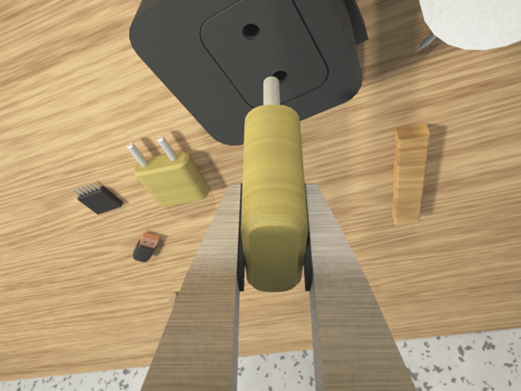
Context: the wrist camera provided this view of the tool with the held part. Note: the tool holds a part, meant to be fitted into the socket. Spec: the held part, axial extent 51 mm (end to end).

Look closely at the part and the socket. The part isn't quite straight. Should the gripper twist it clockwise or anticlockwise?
anticlockwise
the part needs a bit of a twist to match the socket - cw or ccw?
ccw
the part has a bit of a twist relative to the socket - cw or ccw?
cw
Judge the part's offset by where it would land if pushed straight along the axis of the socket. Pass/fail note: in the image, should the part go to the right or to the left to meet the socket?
To the left
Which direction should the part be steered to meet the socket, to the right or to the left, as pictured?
It should be steered to the left.
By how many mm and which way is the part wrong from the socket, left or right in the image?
2.0 mm right
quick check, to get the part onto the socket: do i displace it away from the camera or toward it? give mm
toward the camera, 3.2 mm
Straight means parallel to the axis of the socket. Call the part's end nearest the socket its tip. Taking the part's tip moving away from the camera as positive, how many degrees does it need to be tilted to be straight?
3°
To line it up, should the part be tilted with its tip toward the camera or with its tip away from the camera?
Tilt it 3° with its tip away from the camera.
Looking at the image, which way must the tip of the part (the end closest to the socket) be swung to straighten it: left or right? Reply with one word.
right
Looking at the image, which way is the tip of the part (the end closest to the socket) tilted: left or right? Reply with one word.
left
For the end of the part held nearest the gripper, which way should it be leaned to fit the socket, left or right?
left
